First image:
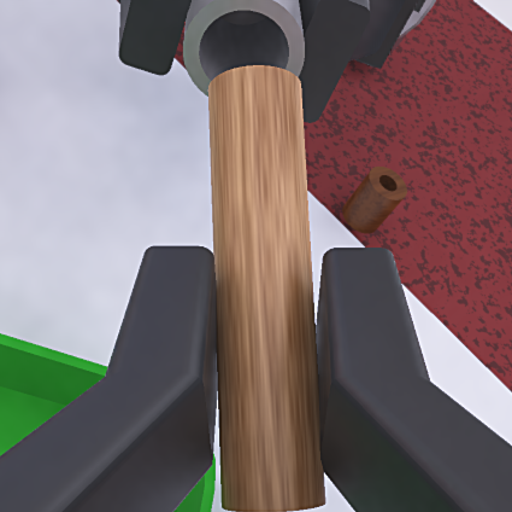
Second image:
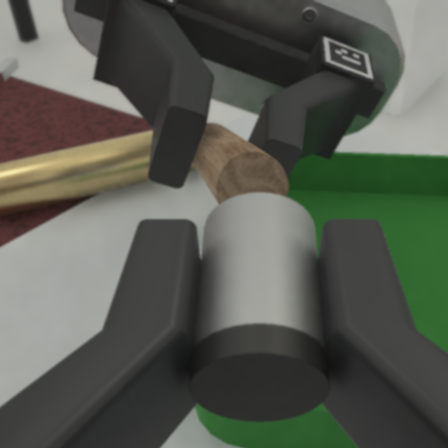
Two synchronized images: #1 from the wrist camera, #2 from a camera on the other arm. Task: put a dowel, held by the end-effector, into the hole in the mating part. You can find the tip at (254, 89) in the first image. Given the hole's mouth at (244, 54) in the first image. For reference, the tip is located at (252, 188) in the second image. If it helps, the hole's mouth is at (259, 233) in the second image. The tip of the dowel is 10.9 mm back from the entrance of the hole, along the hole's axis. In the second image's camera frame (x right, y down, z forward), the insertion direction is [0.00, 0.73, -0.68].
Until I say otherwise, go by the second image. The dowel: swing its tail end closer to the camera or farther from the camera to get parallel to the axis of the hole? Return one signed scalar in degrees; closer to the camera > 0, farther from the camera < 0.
30
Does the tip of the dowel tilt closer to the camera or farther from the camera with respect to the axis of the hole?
closer
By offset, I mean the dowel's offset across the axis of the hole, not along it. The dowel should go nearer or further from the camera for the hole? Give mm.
Further, 0.9 mm.
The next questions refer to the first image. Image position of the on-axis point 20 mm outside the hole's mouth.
(245, 126)
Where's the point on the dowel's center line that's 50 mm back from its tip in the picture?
(270, 433)
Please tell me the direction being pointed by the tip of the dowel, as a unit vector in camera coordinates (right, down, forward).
[-0.04, -0.98, 0.18]
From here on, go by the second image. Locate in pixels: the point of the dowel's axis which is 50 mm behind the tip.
(215, 151)
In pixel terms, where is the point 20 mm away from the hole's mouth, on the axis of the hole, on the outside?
(259, 161)
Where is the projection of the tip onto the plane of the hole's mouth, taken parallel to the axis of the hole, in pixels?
(252, 230)
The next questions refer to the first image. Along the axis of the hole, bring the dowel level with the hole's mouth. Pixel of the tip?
(253, 52)
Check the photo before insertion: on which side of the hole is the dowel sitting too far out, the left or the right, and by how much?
The right, 1.5 mm
